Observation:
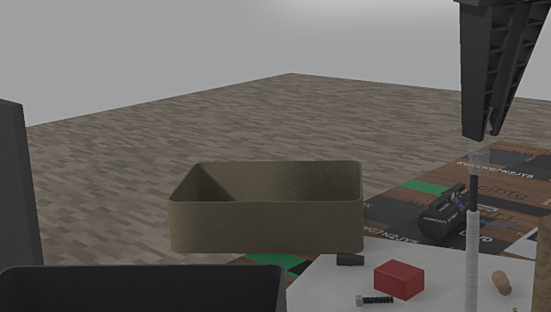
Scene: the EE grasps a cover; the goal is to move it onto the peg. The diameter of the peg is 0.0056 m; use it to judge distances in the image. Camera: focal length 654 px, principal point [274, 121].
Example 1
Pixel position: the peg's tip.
[474, 175]
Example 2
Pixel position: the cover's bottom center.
[478, 172]
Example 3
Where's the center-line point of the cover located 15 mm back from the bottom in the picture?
[479, 152]
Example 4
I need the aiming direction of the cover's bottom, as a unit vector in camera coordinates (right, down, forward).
[0.05, 0.96, 0.27]
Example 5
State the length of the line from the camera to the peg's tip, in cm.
49.3 cm
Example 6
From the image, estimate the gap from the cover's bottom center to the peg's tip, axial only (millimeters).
4
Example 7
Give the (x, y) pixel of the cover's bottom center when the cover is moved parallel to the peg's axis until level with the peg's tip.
[478, 177]
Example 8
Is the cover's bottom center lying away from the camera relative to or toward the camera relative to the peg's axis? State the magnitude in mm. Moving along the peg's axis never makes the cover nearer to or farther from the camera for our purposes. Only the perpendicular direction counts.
Unclear from this view: somewhere between 12 mm toward and 1 mm toward. A closer look or another angle would help.
